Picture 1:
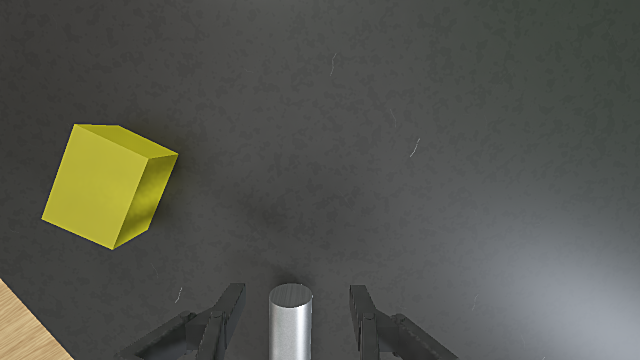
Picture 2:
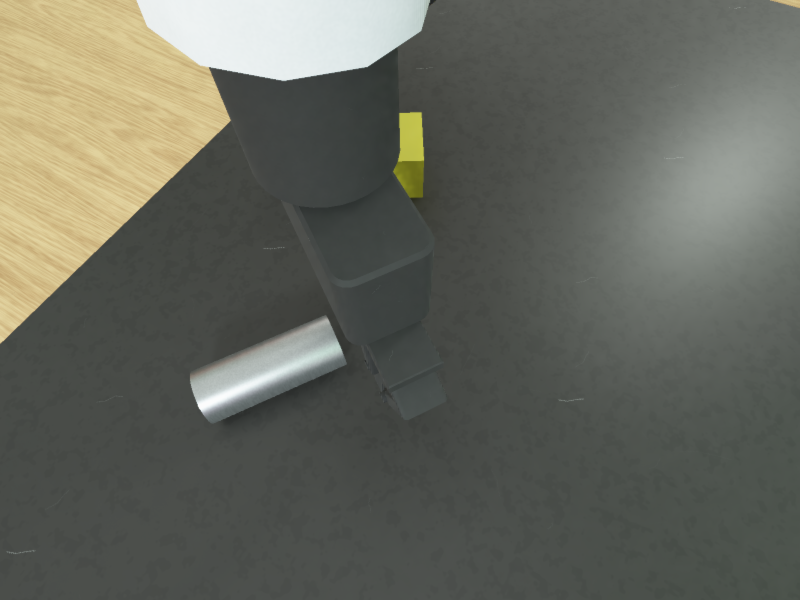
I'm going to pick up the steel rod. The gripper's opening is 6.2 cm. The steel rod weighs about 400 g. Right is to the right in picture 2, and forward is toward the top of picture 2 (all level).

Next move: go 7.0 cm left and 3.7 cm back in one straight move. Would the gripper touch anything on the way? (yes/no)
no
